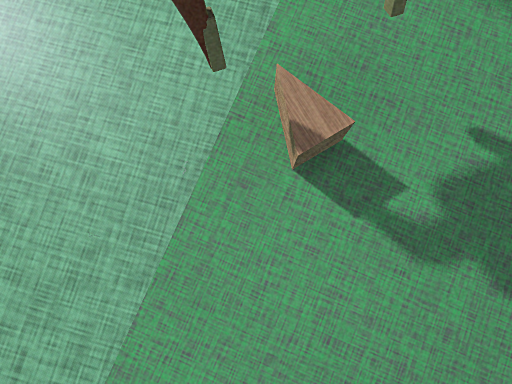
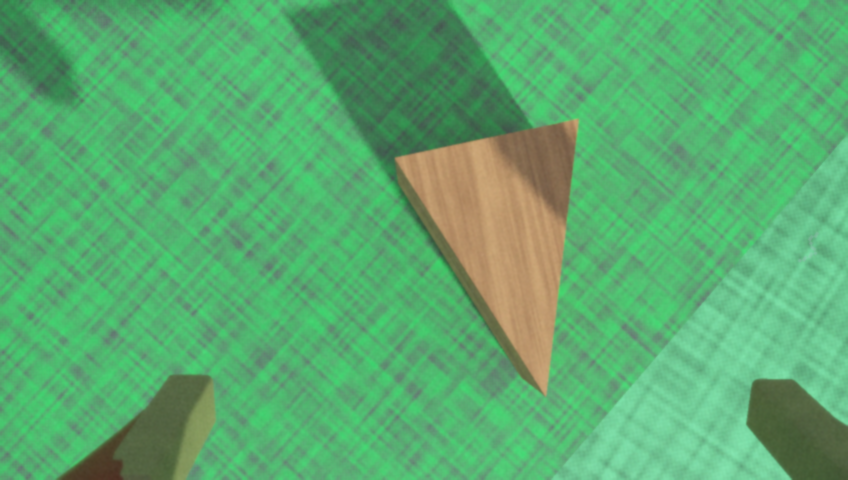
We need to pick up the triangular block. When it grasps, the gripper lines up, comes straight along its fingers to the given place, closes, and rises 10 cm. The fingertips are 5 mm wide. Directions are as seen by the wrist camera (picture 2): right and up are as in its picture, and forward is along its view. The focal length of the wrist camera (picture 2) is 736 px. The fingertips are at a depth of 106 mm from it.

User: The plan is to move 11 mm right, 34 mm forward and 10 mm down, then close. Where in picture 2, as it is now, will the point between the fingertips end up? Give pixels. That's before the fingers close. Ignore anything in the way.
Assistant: (527, 411)

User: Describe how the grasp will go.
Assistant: The fingers miss it, and close on air.

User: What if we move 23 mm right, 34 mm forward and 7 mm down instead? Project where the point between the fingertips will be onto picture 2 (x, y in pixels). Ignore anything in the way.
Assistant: (590, 397)

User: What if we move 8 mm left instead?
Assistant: (426, 400)
